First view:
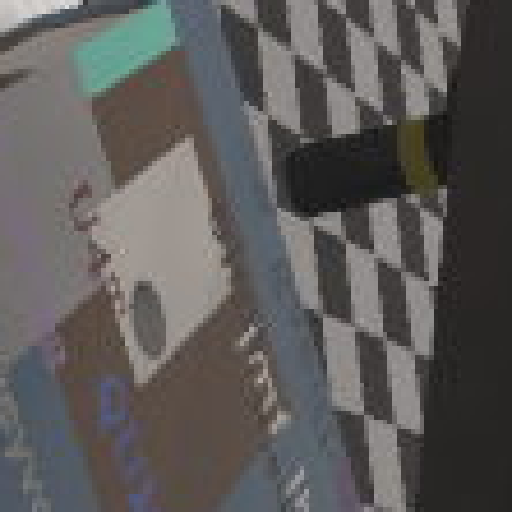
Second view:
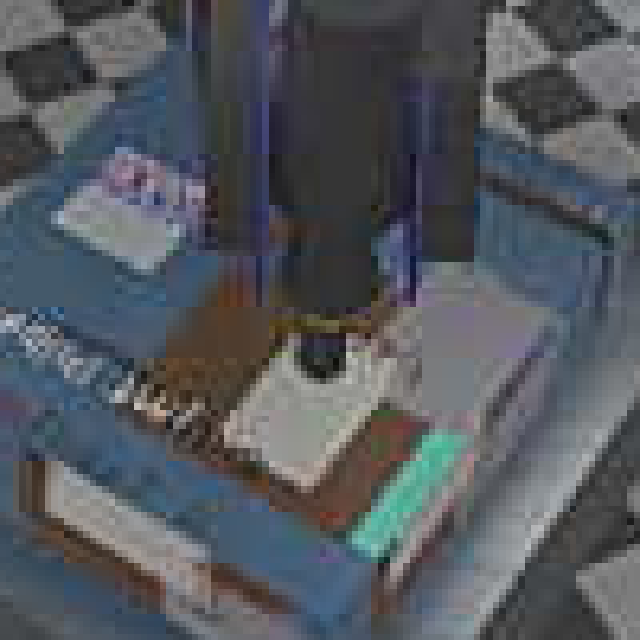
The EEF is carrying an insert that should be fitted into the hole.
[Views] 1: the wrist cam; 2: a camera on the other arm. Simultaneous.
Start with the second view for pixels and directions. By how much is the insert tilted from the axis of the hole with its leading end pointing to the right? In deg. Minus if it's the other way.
-0.8

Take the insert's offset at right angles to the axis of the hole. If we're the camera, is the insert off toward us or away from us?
toward us
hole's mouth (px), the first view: (148, 320)
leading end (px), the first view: (296, 183)
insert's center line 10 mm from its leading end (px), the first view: (442, 150)
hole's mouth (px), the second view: (316, 354)
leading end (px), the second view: (320, 366)
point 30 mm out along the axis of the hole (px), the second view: (331, 140)
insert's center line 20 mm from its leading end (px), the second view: (334, 219)
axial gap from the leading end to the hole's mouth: 0.89 cm
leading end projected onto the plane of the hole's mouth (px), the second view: (316, 427)
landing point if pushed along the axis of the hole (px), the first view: (170, 211)
